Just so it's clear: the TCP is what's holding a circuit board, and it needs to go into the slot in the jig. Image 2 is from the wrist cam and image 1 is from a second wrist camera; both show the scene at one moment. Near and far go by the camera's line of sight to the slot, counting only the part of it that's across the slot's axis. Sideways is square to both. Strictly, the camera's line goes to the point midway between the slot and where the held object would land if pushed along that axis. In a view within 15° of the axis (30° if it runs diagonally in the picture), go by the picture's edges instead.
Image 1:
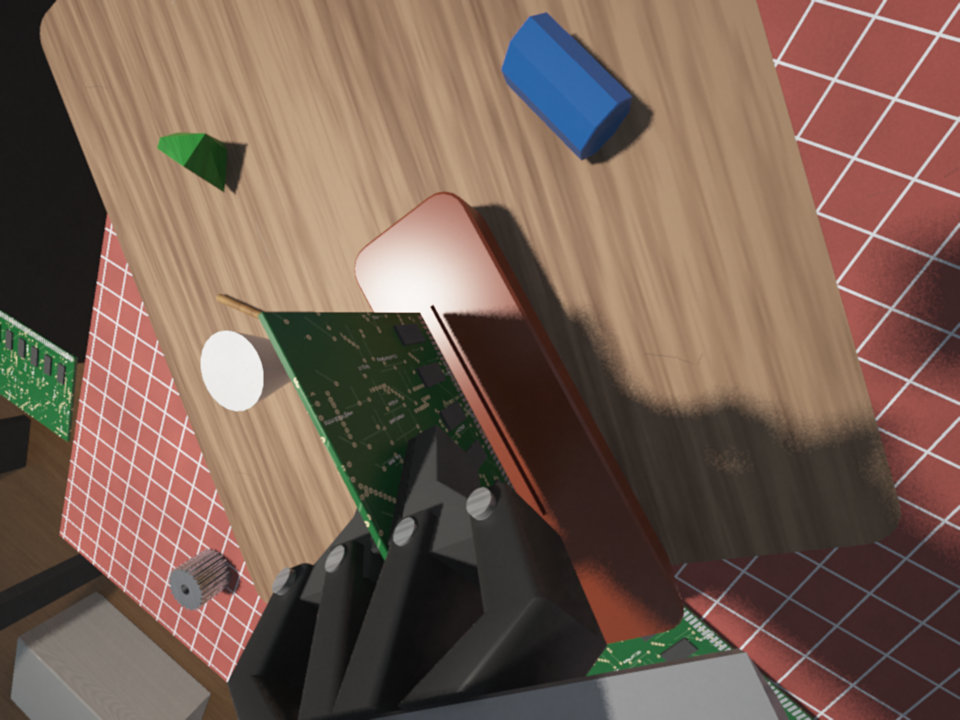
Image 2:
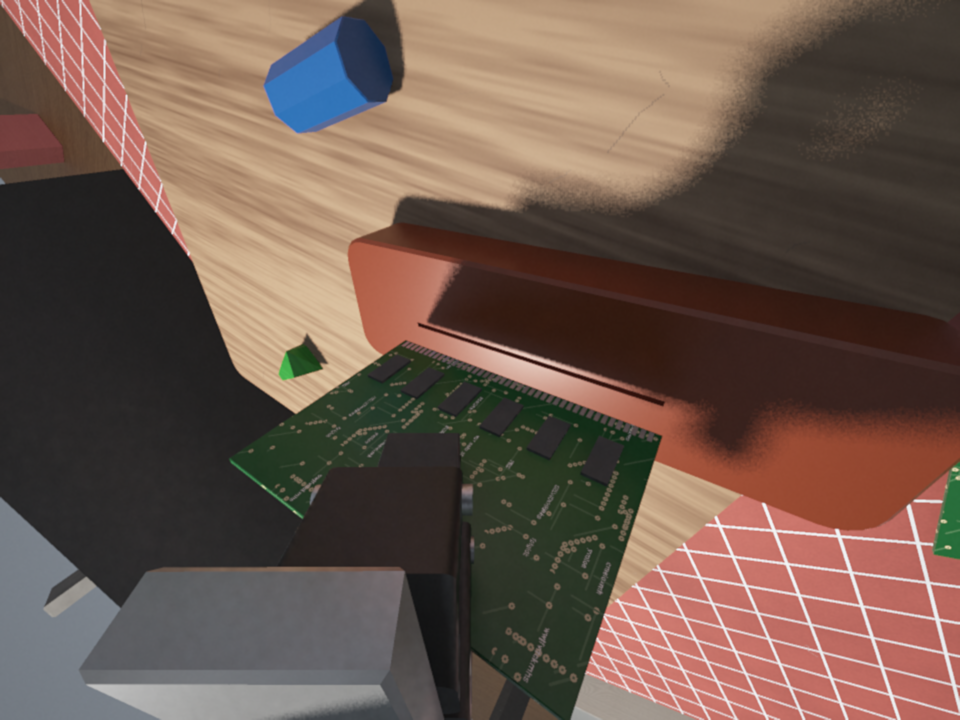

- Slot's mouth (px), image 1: (488, 410)
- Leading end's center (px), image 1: (478, 425)
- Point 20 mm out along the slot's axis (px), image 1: (472, 426)
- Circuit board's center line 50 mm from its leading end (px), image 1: (411, 490)
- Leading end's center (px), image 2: (512, 381)
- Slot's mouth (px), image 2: (522, 358)
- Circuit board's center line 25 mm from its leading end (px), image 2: (468, 430)
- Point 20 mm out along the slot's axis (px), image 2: (492, 391)
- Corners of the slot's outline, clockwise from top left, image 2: (421, 323), (658, 399), (656, 404), (421, 327)
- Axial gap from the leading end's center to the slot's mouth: 11 mm
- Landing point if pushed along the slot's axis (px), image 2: (527, 364)
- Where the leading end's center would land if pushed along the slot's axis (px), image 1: (487, 416)
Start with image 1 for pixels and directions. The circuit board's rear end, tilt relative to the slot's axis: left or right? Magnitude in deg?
0 degrees
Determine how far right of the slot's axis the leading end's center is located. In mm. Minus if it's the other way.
-1
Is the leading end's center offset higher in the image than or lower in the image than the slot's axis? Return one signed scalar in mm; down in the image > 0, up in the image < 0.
3
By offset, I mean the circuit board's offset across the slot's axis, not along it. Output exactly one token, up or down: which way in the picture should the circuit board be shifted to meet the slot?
up
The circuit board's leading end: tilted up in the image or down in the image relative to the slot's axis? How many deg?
Down, 1 degree
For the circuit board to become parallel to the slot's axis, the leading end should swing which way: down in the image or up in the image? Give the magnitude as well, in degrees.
Up, 1 degree
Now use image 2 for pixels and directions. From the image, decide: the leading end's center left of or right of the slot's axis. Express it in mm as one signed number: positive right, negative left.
3
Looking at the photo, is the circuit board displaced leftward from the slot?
No
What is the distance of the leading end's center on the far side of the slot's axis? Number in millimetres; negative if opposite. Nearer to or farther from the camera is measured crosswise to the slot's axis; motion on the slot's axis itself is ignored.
1
